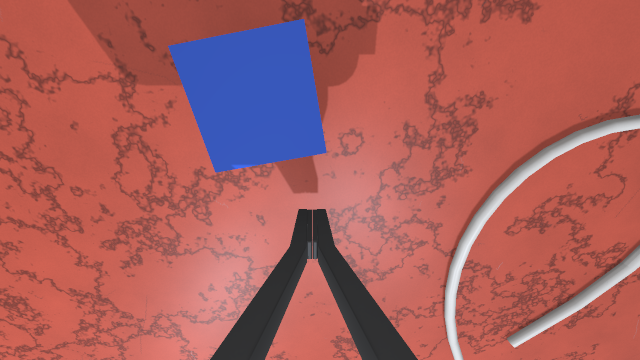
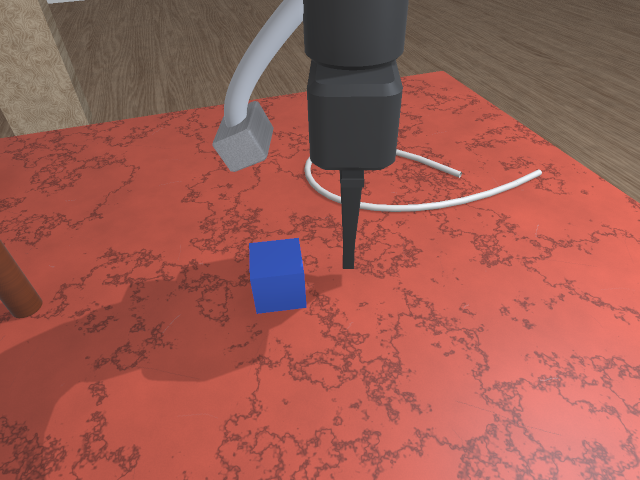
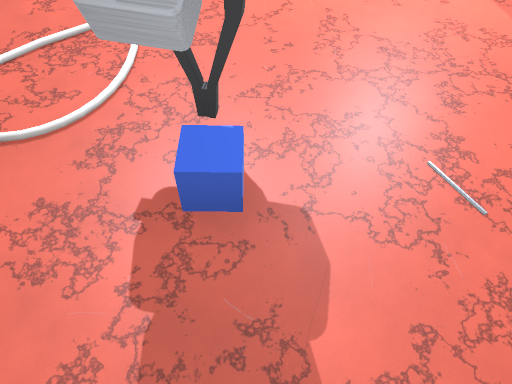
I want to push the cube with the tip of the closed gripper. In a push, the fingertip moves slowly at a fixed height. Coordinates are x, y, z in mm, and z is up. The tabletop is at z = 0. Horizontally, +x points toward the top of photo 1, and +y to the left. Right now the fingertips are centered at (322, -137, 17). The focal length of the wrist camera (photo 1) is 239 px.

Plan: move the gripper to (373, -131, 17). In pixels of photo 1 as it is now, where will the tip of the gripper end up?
(294, 111)

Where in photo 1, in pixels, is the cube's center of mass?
(265, 99)

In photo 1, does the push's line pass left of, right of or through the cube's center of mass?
Right of it

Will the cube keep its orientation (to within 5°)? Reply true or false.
false

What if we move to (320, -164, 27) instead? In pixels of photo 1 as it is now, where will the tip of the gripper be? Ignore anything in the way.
(369, 232)

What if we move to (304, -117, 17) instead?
(274, 247)
